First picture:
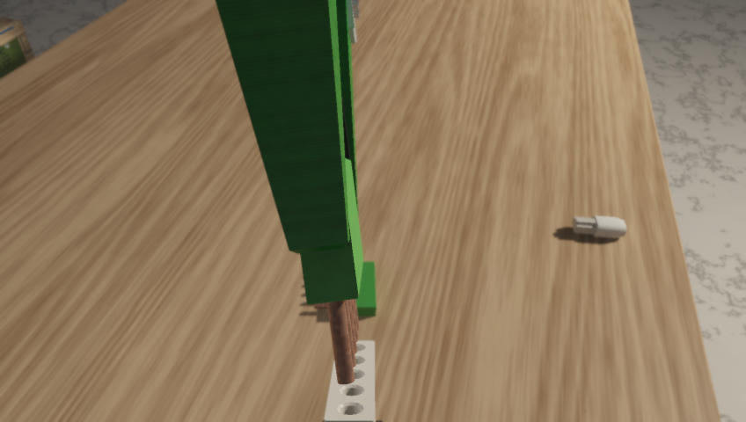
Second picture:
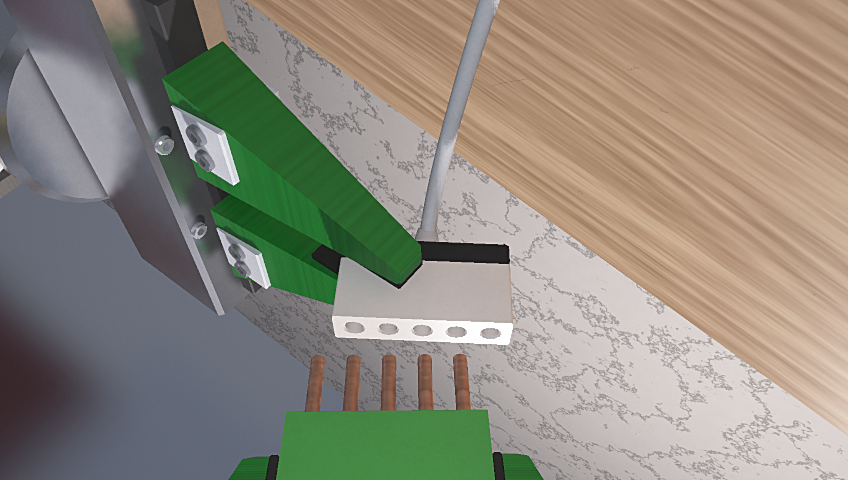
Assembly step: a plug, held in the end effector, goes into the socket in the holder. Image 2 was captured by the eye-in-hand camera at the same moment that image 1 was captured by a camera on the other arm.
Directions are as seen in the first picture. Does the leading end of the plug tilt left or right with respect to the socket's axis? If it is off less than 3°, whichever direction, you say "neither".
Right
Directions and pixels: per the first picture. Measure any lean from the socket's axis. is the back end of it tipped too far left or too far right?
left
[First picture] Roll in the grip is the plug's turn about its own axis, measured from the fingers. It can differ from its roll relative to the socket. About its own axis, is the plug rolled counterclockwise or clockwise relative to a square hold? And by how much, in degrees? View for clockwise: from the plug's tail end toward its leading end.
0°
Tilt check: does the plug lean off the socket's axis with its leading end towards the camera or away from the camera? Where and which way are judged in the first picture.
Towards
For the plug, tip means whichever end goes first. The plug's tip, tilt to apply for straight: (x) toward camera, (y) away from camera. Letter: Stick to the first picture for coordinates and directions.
y
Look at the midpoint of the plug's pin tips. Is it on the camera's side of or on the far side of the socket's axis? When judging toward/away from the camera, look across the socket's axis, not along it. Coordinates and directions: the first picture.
Camera's side
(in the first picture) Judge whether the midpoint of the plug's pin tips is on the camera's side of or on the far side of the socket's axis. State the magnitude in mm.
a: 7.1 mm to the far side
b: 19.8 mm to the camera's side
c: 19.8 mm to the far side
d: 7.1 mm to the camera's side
d
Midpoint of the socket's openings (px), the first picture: (353, 374)
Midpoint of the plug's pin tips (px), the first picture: (350, 352)
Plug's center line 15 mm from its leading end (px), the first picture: (340, 282)
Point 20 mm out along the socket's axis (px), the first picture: (352, 287)
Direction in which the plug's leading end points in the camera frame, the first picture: [0.12, 0.99, 0.08]
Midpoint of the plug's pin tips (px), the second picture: (389, 358)
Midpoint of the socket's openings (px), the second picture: (422, 330)
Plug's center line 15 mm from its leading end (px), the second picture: (388, 417)
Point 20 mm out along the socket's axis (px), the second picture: (418, 411)
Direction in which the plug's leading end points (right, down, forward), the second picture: [-0.02, -0.70, 0.72]
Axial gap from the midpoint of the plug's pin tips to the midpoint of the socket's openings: 7.9 mm
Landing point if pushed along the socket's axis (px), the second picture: (391, 328)
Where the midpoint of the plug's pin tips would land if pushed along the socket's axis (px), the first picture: (350, 388)
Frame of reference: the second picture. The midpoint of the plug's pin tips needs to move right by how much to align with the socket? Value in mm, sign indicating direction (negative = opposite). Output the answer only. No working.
7.1
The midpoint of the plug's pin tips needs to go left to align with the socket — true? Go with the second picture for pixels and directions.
No
